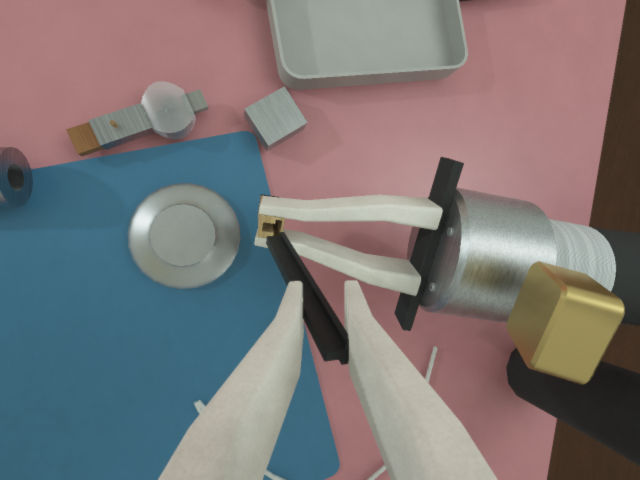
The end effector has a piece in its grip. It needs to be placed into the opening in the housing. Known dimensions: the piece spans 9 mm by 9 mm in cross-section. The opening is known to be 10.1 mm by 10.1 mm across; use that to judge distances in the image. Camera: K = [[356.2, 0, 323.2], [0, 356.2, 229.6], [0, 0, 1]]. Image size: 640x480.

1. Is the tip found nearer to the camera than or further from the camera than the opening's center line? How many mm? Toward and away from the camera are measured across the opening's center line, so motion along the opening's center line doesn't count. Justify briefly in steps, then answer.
Tip at [274, 239], opening at [271, 227]
Gap along the axis ≈ 8.5 mm
Pushed straight in, it lands at [274, 233]
Its miss has a component of 6.1 px further from the camera
Scale that way ≈ 1.72 px/mm
Offset = 6.1 / 1.72 = 3.5 mm
=> 3.5 mm further
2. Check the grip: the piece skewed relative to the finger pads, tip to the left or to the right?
Left
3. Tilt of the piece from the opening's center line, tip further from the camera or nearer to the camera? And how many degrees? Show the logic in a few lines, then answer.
Tip at [274, 239]
50 mm back along its center line: [303, 291]
If it were straight, that would be at [280, 285]
The difference has a component of 10.9 px further from the camera
At about 2.2 px/mm, that's 10.9 / 2.2 = 5.0 mm
Its rear end leans asin(5.0 / 50) = 6° that way, so its tip points nearer to the camera
=> 6° nearer
